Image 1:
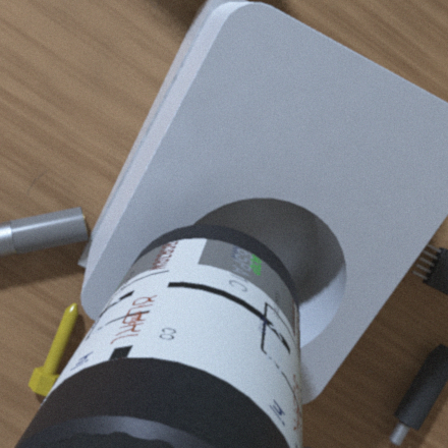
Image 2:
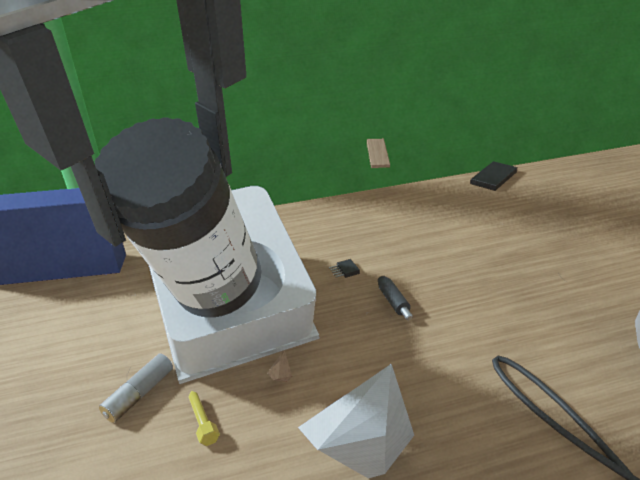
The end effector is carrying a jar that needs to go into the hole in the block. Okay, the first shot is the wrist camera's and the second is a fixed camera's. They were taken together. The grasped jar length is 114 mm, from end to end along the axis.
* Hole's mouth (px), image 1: (255, 283)
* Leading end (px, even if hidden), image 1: (209, 304)
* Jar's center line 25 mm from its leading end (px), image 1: (198, 342)
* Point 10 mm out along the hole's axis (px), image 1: (261, 296)
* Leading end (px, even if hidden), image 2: (217, 277)
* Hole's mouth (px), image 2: (238, 274)
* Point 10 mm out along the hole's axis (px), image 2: (237, 264)
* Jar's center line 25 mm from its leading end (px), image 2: (206, 258)
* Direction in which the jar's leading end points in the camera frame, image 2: [0.10, 0.54, 0.84]
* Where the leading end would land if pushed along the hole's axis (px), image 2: (219, 290)
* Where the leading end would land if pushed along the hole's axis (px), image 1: (205, 285)
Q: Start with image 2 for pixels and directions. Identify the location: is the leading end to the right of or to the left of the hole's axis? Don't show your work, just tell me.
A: Left
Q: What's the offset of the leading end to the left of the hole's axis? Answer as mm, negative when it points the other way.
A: 13.2
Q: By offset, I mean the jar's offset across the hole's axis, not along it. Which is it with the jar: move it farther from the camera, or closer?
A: Move it farther from the camera, 11.7 mm.
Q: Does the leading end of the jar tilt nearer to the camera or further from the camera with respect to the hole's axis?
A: Further
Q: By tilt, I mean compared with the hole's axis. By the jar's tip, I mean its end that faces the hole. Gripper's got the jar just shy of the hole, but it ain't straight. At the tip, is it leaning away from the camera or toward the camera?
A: Away
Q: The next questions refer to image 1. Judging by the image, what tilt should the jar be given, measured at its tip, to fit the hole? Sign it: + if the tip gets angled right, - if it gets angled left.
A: -13°
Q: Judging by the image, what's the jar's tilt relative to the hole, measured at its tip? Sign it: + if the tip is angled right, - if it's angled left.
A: 13°
